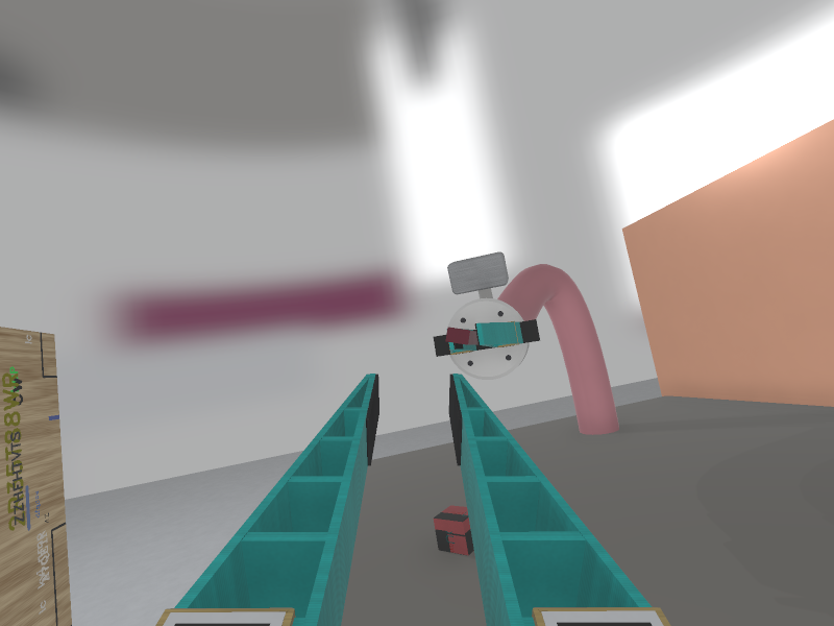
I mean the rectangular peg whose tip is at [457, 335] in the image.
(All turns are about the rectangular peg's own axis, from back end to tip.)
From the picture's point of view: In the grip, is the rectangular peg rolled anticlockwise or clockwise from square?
Clockwise
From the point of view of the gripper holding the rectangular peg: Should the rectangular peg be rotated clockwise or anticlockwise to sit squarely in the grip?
Clockwise
